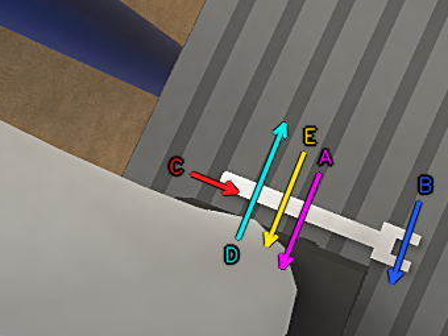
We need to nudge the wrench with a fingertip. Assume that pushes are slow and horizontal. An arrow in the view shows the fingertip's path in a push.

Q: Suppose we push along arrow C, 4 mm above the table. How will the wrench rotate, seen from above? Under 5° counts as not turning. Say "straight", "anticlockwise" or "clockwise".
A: straight
